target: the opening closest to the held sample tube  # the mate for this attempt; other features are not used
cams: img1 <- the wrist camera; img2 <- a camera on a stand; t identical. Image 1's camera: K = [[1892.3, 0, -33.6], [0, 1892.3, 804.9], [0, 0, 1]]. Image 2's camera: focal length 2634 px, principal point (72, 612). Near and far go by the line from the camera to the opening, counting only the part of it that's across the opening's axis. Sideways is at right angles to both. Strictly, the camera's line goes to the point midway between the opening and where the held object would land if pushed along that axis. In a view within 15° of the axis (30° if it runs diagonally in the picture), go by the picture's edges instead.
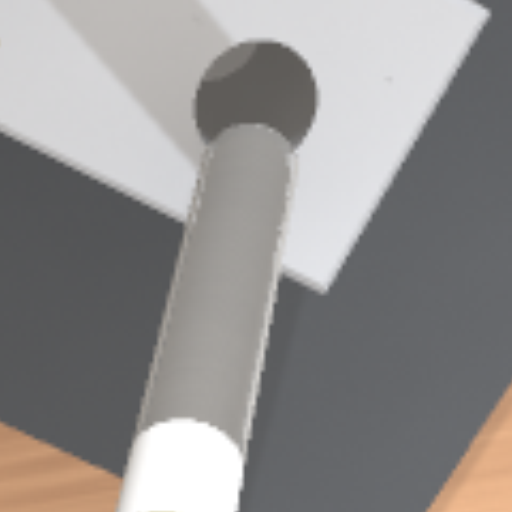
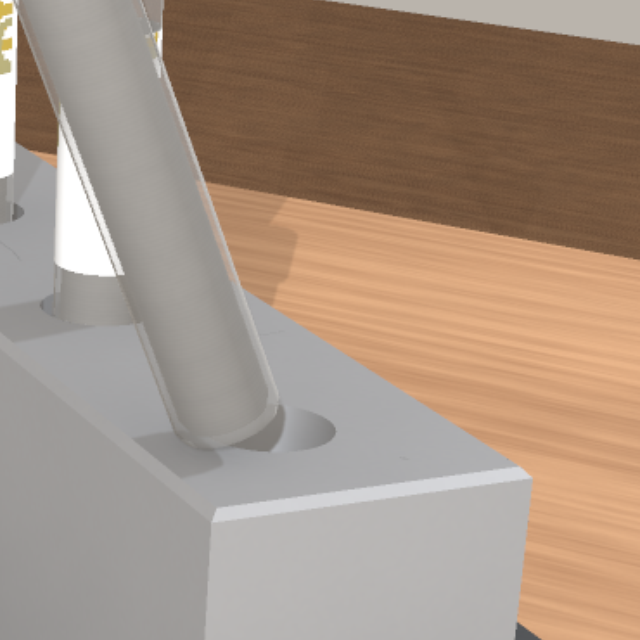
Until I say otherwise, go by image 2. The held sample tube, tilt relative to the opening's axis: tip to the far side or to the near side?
Far side
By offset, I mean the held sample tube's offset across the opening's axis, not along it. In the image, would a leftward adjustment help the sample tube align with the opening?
No
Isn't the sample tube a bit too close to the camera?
Yes
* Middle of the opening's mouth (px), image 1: (255, 104)
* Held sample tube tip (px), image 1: (250, 162)
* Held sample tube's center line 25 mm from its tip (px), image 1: (218, 315)
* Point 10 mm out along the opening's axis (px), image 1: (269, 128)
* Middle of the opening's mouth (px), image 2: (266, 427)
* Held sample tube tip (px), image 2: (229, 421)
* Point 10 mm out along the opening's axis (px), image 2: (274, 317)
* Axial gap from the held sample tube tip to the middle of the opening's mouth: 1.8 mm
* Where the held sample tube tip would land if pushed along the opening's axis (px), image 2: (228, 441)
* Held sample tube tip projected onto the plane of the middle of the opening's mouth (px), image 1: (248, 158)
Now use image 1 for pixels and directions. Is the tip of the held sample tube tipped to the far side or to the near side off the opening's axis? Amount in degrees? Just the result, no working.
9.1° to the near side
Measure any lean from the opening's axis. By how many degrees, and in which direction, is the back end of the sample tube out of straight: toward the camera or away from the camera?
9.1°, away from the camera
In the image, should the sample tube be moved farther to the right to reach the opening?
Yes
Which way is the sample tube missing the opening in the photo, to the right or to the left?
It's missing it to the left.
